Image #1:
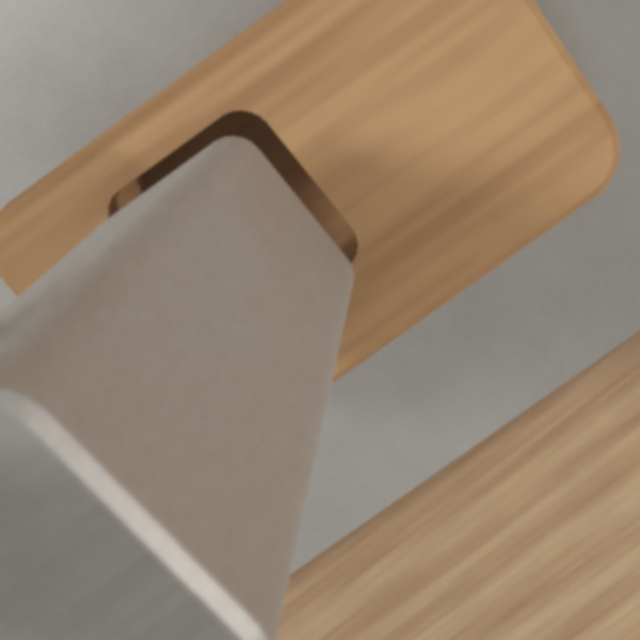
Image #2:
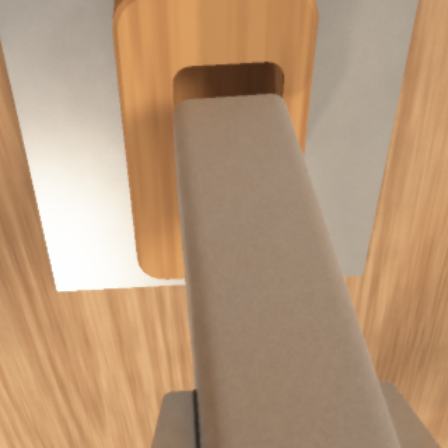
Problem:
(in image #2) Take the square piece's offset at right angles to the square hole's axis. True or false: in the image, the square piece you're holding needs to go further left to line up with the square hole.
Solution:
False

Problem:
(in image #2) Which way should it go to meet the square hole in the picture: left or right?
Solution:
Right

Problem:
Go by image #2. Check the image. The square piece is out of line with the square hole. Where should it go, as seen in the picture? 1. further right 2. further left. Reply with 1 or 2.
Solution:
1
